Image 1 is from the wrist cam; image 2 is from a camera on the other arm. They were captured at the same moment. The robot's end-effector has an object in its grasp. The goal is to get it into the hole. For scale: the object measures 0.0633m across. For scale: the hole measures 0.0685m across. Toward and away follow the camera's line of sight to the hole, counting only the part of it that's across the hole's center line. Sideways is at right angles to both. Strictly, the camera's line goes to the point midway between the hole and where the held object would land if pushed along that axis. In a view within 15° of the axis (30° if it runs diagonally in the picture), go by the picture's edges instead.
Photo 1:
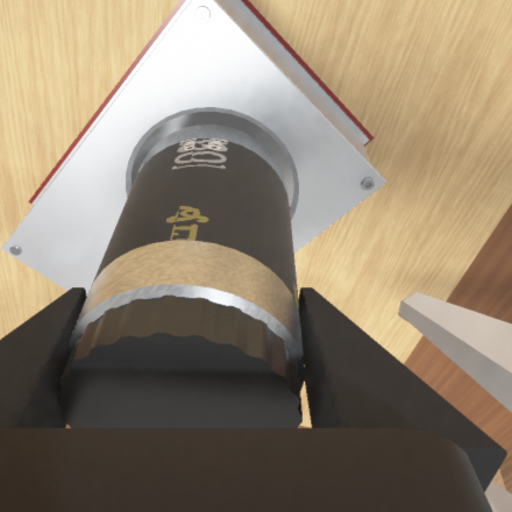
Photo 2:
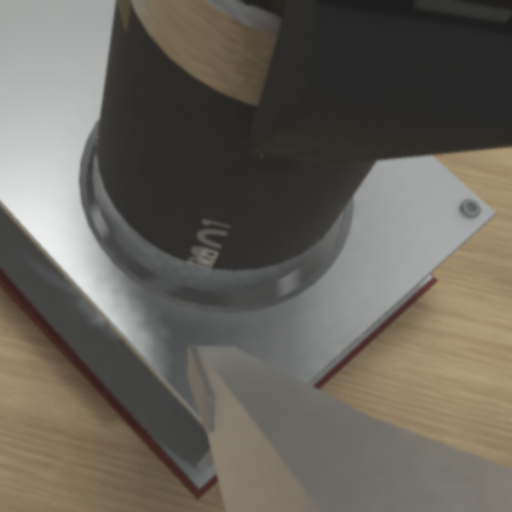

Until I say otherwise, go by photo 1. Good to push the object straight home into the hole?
Yes. It's lined up and straight, so slide it straight in.
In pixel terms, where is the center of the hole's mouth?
(211, 194)
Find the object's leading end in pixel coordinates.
(211, 196)
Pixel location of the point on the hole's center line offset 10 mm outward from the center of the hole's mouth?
(209, 206)
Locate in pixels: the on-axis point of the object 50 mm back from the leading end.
(201, 269)
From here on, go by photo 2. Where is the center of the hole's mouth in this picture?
(216, 183)
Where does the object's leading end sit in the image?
(212, 183)
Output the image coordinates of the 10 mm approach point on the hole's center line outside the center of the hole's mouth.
(224, 164)
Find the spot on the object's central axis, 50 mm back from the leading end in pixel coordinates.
(257, 65)
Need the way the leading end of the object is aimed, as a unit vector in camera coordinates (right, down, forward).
[-0.06, 0.39, 0.92]
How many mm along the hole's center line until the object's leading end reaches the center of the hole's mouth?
0.1 mm
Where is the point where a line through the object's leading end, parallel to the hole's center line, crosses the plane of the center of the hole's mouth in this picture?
(212, 183)
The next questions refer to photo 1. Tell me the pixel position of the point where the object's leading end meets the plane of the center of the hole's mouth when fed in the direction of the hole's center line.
(211, 196)
